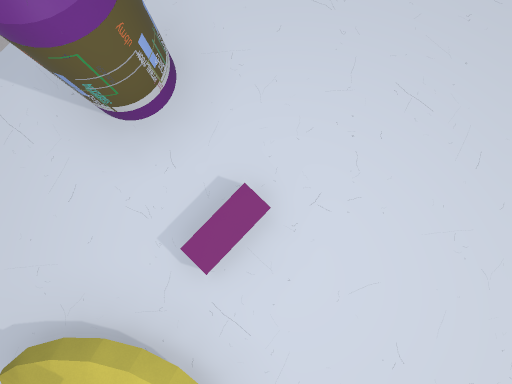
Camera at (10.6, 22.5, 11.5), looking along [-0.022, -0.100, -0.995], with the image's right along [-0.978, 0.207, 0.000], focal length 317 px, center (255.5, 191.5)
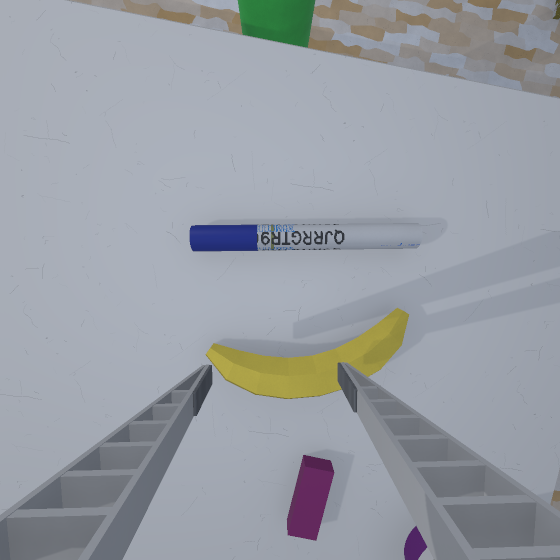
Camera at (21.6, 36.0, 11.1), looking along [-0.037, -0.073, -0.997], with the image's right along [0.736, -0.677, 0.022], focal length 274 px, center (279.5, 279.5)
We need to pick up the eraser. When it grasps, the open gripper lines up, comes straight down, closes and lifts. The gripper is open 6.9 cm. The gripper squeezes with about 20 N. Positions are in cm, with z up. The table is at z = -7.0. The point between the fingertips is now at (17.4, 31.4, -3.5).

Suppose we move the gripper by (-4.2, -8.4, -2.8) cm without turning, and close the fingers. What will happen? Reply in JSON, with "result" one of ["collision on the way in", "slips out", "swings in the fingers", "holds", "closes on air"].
{"result": "holds"}

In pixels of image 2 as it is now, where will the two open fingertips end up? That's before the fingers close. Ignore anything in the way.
(263, 484) and (363, 482)
